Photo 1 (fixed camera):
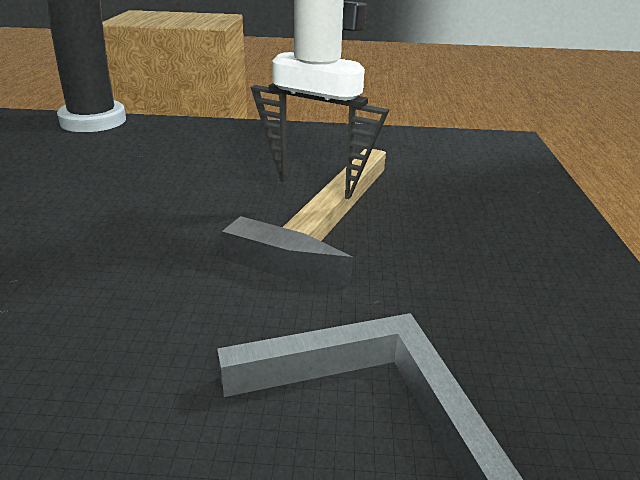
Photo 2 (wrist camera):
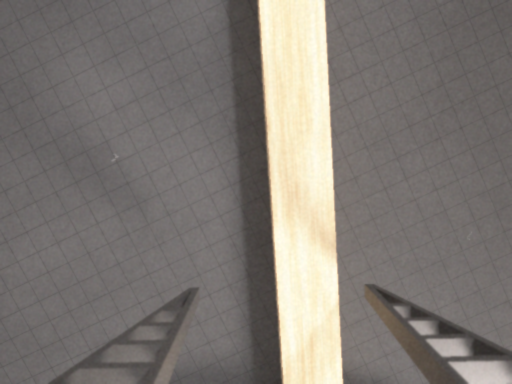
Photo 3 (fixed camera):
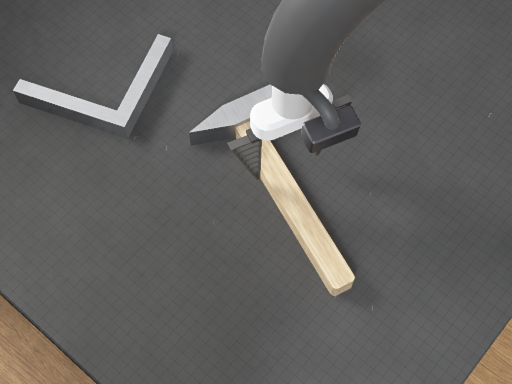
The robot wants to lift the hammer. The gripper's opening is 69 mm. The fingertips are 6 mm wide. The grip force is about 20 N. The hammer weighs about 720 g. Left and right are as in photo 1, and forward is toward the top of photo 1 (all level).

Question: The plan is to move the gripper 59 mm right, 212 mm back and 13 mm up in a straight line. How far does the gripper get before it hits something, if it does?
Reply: All the way
